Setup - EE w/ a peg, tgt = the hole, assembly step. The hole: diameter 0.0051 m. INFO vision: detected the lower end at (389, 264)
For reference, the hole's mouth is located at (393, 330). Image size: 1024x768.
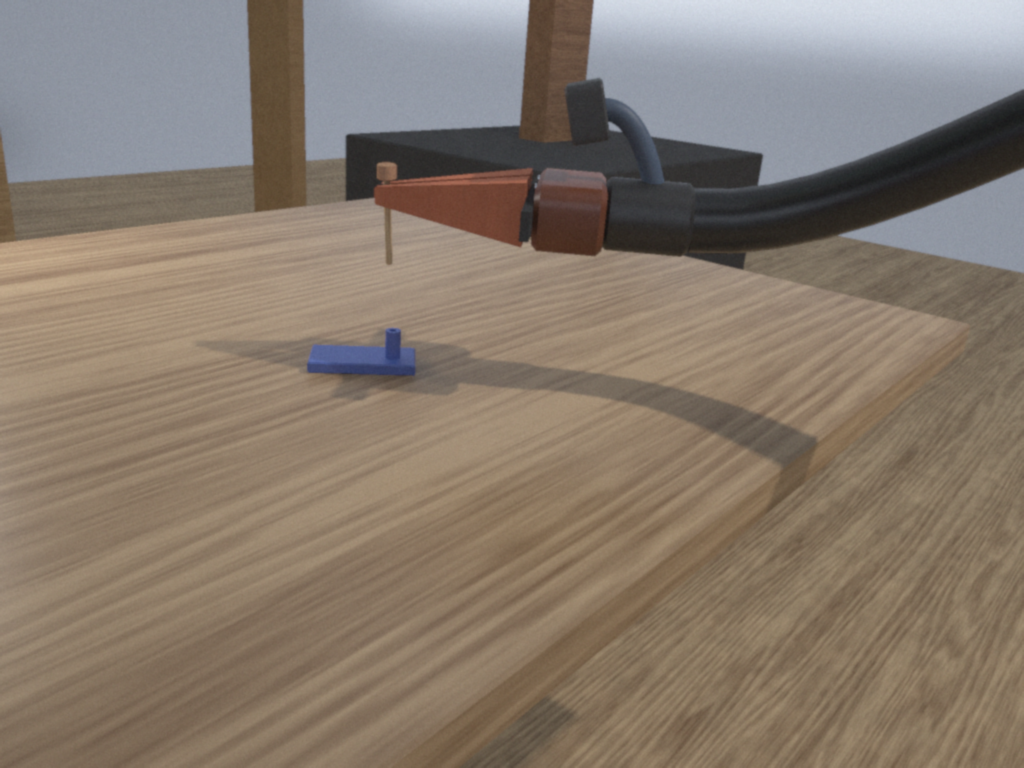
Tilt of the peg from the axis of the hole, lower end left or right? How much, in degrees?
right, 3°

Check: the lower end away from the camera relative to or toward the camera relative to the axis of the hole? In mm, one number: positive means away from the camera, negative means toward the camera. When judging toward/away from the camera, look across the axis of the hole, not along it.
-0.3
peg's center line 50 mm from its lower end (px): (387, 189)
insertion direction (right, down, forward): [-0.07, 0.92, 0.37]
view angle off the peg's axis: 73°
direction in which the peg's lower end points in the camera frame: [-0.03, 0.91, 0.42]
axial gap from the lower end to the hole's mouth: 46.9 mm
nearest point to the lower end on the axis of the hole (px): (394, 264)
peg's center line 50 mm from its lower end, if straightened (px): (390, 189)
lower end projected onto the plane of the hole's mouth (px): (387, 330)
